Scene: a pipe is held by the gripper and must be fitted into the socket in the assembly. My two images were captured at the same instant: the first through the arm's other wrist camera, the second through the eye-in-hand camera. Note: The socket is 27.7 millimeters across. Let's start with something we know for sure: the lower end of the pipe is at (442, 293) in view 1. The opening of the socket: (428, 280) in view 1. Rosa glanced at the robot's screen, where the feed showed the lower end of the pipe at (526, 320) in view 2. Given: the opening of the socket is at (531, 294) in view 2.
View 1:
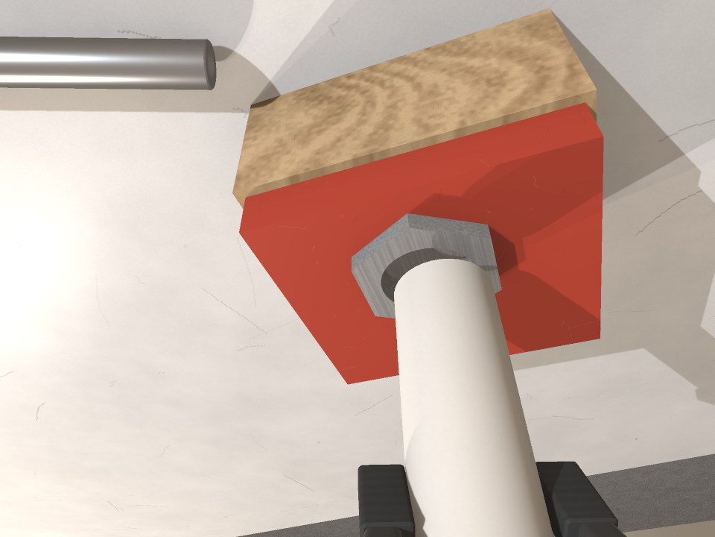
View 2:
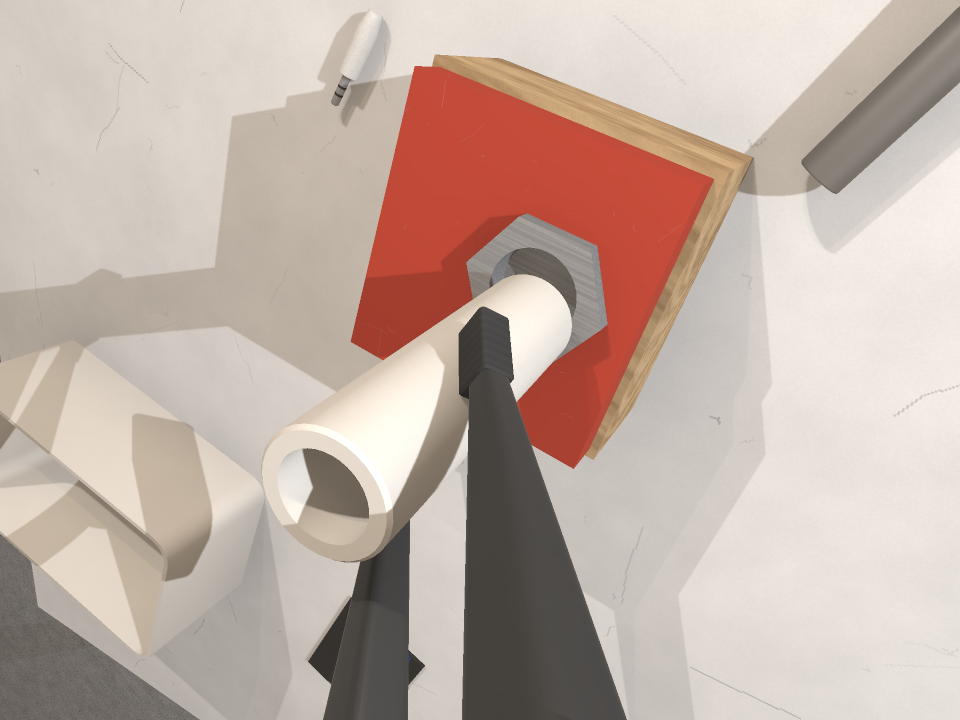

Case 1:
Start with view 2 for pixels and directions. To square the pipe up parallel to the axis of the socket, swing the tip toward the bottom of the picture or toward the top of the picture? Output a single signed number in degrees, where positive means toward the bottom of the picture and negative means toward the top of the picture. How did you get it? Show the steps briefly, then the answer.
Tip at (526, 320)
50 mm back along its center line: (446, 389)
If it were straight, that would be at (435, 382)
The difference has a component of 5.0 px toward the bottom of the picture
At about 4.11 px/mm, that's 5.0 / 4.11 = 1.2 mm
Its rear end leans asin(1.2 / 50) = 1° that way, so its tip points toward the top of the picture
Answer: +1

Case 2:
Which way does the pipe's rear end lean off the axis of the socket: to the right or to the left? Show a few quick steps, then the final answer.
Tip at (526, 320)
50 mm back along its center line: (446, 389)
If it were straight, that would be at (435, 382)
The difference has a component of 11.5 px to the right
At about 3.95 px/mm, that's 11.5 / 3.95 = 2.9 mm
Its rear end leans asin(2.9 / 50) = 3° that way, so its tip points to the left
Answer: right

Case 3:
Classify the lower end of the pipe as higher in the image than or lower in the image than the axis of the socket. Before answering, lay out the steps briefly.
Tip at (526, 320), socket at (531, 294)
Gap along the axis ≈ 8.7 mm
Pushed straight in, it lands at (538, 312)
Its miss has a component of 16.3 px toward the bottom of the picture
Scale that way ≈ 3.3 px/mm
Offset = 16.3 / 3.3 = 4.9 mm
Answer: lower

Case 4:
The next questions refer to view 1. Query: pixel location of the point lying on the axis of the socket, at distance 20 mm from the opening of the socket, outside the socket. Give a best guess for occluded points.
(436, 338)

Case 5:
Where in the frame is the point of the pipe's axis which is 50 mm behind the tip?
(470, 473)

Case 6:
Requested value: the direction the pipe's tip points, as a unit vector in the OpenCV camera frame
[0.00, -0.71, 0.70]

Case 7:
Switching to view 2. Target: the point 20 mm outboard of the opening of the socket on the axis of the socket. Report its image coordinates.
(501, 313)

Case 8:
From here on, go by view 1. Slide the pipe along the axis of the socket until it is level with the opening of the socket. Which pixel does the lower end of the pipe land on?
(439, 269)
